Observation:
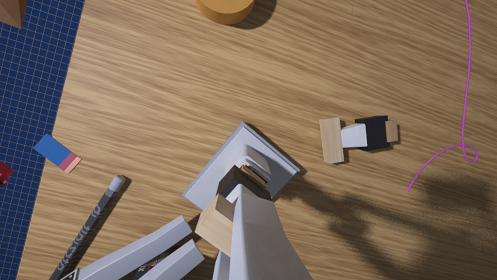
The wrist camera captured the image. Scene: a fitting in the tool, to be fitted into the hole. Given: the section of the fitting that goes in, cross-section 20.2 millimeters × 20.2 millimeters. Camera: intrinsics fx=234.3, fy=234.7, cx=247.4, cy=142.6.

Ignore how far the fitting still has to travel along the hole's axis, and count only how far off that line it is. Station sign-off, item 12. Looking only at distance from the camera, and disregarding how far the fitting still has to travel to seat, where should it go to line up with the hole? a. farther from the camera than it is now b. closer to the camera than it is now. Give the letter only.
a
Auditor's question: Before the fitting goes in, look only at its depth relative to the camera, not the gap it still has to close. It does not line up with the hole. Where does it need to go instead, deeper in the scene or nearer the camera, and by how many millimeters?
Deeper in the scene, 3.2 mm
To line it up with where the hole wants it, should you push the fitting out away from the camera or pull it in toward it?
Push out
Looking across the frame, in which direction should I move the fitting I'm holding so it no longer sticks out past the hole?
To the right.
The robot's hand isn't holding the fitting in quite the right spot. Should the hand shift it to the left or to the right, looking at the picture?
It should shift it to the right.
